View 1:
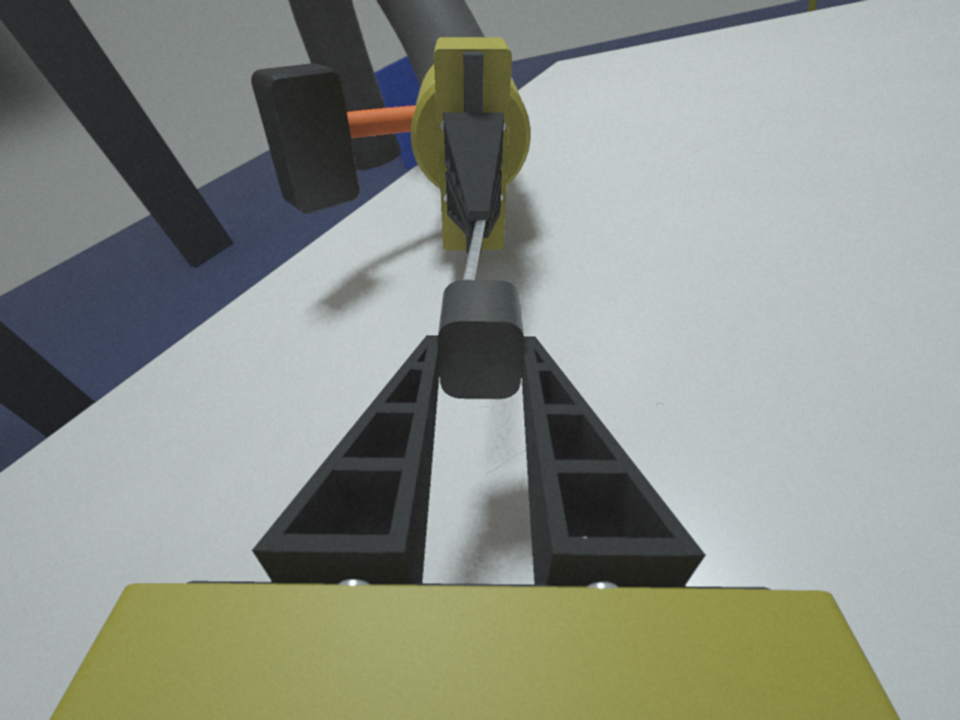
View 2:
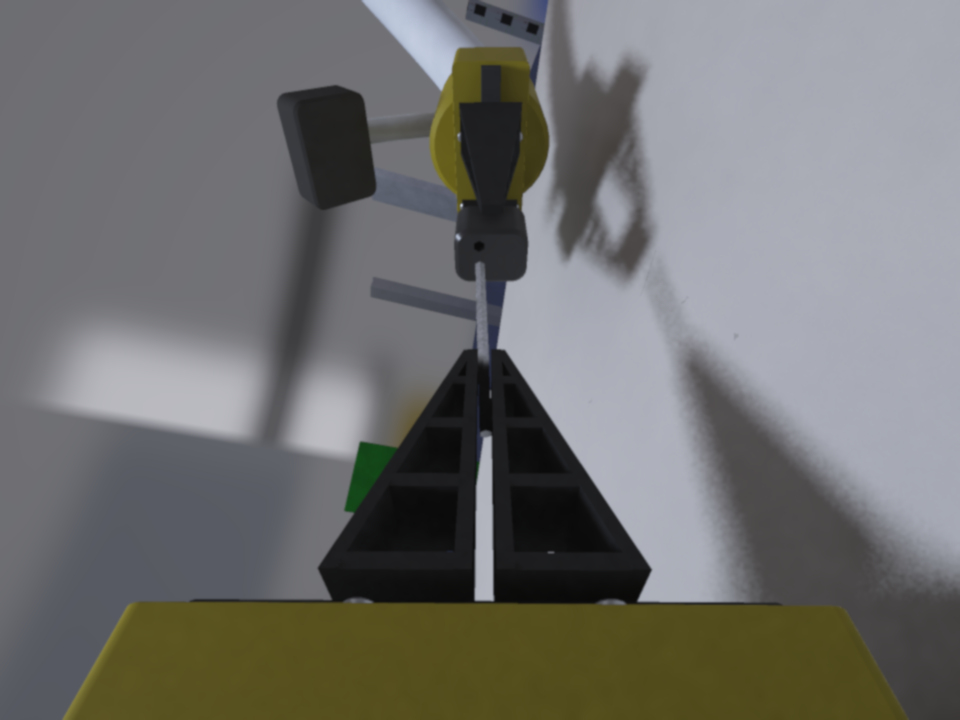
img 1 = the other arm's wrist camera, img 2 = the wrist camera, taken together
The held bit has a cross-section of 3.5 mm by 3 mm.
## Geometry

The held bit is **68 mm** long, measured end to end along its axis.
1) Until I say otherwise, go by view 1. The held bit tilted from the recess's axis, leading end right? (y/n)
No
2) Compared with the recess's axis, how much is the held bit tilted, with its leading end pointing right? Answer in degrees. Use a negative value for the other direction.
-4
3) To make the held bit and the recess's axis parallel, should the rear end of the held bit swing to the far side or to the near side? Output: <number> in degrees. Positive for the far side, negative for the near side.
-1
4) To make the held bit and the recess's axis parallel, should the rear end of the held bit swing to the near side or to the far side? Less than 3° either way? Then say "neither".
neither
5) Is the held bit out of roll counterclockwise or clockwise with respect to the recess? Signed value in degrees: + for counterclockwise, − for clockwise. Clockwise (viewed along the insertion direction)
0
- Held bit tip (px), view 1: (467, 283)
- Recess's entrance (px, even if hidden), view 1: (464, 304)
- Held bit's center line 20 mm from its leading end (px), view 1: (474, 253)
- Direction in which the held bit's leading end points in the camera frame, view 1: [-0.08, 0.63, -0.77]
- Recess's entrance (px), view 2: (479, 246)
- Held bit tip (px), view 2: (480, 265)
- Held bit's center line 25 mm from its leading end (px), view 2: (481, 314)
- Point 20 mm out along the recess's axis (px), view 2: (478, 276)
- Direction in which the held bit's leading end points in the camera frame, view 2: [-0.02, -0.72, 0.69]
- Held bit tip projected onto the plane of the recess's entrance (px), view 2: (480, 248)
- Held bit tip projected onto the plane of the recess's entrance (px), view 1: (466, 306)
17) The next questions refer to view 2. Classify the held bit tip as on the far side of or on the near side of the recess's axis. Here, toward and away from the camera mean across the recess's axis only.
Far side
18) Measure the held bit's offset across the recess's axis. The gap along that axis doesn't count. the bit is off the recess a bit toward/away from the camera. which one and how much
away, 1 mm
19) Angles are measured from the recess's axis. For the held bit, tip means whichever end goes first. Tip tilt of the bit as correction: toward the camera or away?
As correction, the tip should be tilted 4° away from the camera.
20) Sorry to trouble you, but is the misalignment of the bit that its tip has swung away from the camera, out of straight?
No
